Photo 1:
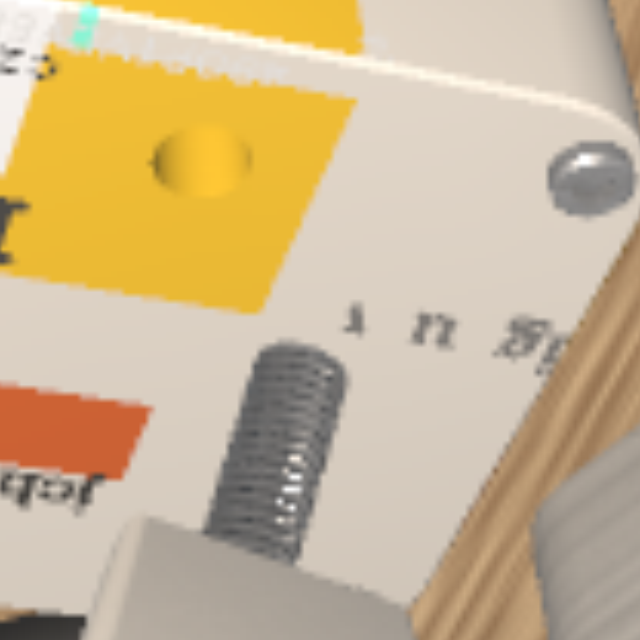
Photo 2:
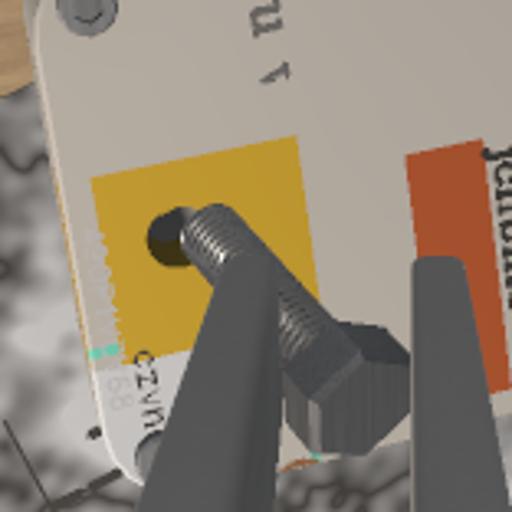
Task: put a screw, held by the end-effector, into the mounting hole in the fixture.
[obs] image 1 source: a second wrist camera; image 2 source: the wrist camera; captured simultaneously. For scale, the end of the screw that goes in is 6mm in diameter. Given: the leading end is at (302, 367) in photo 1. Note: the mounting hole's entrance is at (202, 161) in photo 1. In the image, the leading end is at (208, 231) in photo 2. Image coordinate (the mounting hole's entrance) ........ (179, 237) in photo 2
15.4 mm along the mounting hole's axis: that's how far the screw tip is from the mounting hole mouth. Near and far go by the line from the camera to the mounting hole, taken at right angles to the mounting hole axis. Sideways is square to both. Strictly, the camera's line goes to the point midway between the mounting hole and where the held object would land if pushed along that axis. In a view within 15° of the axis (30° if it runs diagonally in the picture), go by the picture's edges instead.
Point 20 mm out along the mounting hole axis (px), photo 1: (219, 399)
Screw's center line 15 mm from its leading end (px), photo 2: (287, 320)
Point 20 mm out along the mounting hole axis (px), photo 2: (213, 314)
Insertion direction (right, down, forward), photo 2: [-0.28, -0.18, 0.94]
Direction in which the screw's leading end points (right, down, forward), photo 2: [-0.53, -0.37, 0.76]
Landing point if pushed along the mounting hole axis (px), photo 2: (182, 178)
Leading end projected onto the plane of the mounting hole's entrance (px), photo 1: (283, 190)
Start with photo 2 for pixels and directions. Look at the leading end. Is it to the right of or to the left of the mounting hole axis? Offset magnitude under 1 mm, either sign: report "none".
Right
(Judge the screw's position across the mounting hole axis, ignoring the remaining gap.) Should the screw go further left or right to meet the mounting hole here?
left
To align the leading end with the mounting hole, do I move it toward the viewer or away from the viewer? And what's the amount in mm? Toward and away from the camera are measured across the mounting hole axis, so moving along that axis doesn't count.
5.4 mm away
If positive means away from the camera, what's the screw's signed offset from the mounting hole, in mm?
-5.4 mm
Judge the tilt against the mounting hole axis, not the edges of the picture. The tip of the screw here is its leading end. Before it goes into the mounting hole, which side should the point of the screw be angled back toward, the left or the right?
It should be angled back toward the right.
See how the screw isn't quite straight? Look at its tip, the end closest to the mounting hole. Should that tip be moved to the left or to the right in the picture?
Right
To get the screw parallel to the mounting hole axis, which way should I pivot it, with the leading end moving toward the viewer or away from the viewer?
Away
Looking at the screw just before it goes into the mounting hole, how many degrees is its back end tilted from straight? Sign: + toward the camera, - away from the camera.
-18°
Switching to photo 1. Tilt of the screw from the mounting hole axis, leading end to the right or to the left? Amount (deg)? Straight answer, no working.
19° right
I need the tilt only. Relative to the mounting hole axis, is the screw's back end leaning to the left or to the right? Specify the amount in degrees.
19° left
